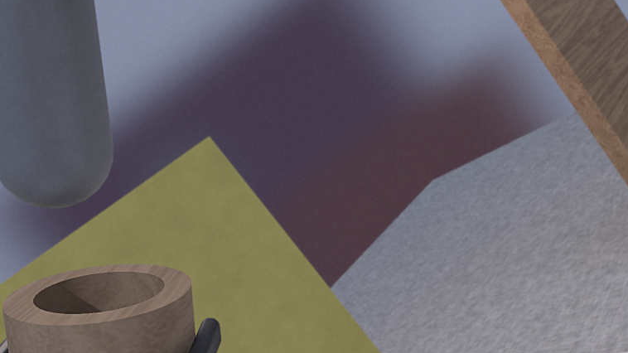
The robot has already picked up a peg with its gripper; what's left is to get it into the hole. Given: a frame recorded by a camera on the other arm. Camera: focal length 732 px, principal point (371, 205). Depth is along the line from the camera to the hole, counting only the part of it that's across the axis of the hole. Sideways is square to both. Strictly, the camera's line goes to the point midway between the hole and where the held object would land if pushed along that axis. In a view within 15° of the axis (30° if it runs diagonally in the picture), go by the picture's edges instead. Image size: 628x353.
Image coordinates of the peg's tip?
(61, 205)
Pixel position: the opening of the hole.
(100, 291)
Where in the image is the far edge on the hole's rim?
(97, 273)
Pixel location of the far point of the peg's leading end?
(61, 202)
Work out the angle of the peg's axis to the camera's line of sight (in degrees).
77°
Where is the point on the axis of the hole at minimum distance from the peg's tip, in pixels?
(90, 198)
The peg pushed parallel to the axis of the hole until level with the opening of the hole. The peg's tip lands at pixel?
(72, 300)
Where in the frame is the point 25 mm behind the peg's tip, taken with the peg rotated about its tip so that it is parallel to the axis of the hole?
(42, 42)
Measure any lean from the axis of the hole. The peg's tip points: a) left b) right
b
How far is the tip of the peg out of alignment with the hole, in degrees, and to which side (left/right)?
2 degrees, right
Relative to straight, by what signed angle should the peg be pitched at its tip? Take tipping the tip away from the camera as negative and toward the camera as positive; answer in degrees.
+2°
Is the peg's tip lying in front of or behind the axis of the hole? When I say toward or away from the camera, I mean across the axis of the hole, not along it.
in front
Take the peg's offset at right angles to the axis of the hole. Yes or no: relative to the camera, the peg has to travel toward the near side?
No
